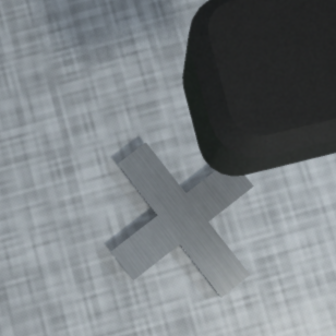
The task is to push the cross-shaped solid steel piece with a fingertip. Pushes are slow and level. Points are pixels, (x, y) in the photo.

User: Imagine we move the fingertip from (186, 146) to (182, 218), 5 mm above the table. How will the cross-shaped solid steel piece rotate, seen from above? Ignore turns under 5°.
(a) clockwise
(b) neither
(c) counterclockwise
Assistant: b
